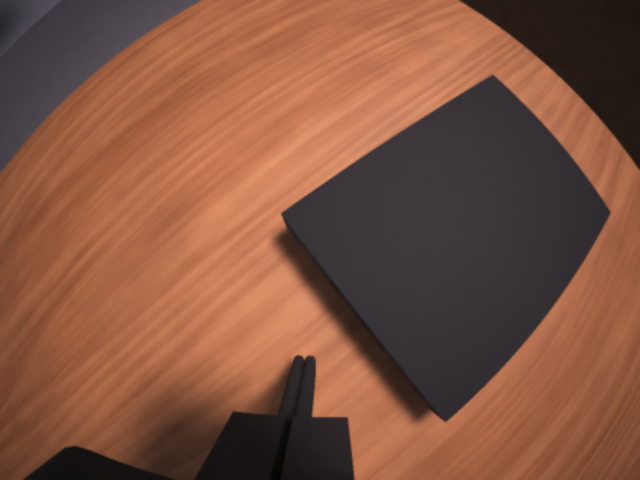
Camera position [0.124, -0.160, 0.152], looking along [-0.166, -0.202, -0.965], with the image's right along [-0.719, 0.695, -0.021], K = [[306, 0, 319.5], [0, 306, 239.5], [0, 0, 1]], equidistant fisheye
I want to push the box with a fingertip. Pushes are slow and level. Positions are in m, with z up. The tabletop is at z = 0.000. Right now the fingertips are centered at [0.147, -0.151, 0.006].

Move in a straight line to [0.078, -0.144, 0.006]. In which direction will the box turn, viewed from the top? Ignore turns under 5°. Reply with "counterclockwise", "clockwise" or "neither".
neither
